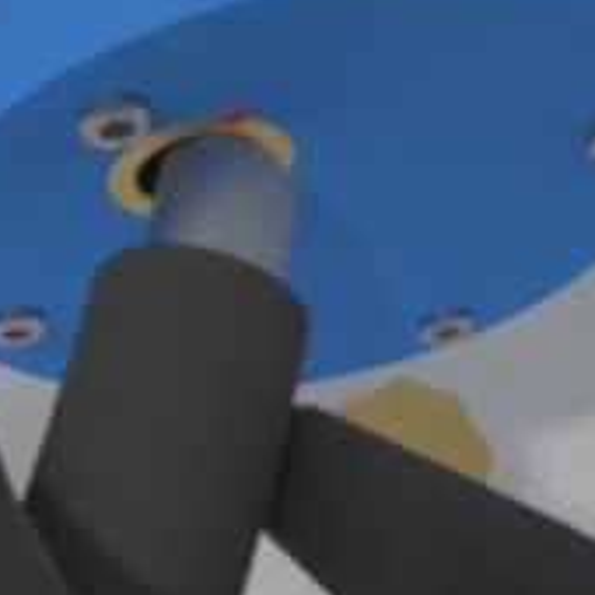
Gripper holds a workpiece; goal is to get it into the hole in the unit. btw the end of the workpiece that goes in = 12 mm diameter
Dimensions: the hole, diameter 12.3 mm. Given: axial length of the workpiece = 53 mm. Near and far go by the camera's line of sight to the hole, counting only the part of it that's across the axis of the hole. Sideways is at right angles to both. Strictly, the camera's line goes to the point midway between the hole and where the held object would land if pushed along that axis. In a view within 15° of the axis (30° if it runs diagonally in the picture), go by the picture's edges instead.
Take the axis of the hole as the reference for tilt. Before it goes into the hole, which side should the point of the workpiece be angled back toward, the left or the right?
It should be angled back toward the left.
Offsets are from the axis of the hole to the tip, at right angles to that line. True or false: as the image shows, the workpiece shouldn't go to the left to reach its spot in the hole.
False
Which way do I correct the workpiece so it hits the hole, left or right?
left
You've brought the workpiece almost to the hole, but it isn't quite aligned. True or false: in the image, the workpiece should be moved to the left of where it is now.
True
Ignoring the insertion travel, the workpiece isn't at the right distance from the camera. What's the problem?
It's too close to the camera.
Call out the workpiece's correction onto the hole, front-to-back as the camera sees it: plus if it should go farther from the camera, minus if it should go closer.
+4.9 mm
